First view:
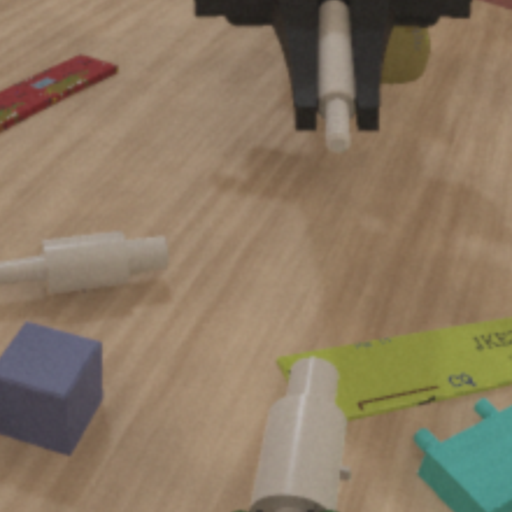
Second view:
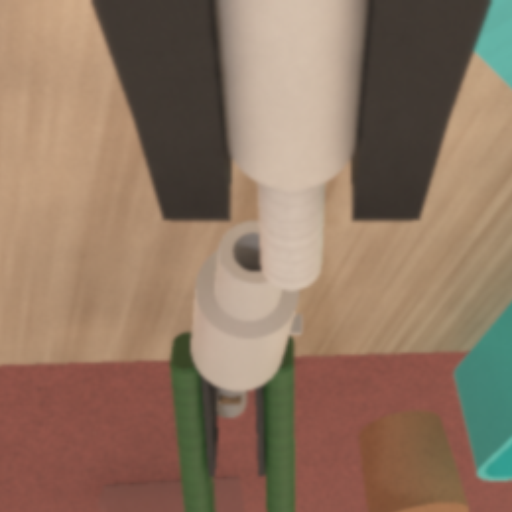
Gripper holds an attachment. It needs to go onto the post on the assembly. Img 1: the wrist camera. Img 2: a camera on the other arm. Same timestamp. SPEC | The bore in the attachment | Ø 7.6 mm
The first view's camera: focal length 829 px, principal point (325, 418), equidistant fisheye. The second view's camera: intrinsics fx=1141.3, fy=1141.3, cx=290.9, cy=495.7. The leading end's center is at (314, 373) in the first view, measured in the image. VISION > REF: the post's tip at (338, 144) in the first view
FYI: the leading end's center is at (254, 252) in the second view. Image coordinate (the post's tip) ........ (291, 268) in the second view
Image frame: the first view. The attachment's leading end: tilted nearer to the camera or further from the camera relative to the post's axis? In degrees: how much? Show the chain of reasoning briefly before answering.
If it were straight, the attachment would be seen about 44° from end-on
It's seen about 48° from end-on
Its rear end leans 48 - 44 = 4° further from the camera, so its leading end points nearer to the camera
Final answer: nearer, 4°
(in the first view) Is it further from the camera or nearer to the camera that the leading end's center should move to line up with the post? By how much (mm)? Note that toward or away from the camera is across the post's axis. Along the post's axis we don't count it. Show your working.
The first view: leading end at (314, 373), post at (338, 144)
The second view: leading end at (254, 252), post at (291, 268)
Let g be the gap along the axis, d the offset away from the first view's camera, and s the offset to the right in the first view
s ≈ -6.9 mm
In the first view it looks 58.7 mm out along the axis: 0.47 g + 0.88 d + 0.03 s = 58.7
In the second view it looks -2.8 mm out along the axis: 0.49 g - 0.87 d + 0.01 s = -2.8
Solving: g = 58.1 mm, d = 35.9 mm
Final answer: nearer, 35.9 mm
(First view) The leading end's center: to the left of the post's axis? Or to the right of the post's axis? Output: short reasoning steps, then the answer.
Leading end at (314, 373), post at (338, 144)
Gap along the axis ≈ 57.6 mm
Pushed straight on, it lands at (315, 245)
Its miss has a component of 22.9 px to the left
Scale that way ≈ 3.34 px/mm
Offset = 22.9 / 3.34 = 6.9 mm
Final answer: left
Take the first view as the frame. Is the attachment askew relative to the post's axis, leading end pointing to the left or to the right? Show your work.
Leading end at (314, 373)
30 mm back along its center line: (299, 466)
If it were straight, that would be at (313, 461)
The difference has a component of 14.3 px to the left
At about 4.21 px/mm, that's 14.3 / 4.21 = 3.4 mm
Its rear end leans asin(3.4 / 30) = 7° that way, so its leading end points to the right
Final answer: right
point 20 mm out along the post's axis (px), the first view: (339, 179)
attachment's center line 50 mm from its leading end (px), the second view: (235, 356)
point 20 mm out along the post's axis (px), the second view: (291, 343)
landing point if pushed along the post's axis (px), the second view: (240, 18)
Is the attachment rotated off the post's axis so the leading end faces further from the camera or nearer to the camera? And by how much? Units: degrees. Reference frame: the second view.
nearer, 4°
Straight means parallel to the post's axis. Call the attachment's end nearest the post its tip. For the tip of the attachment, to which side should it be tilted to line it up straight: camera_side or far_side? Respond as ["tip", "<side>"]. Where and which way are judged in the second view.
["tip", "far_side"]
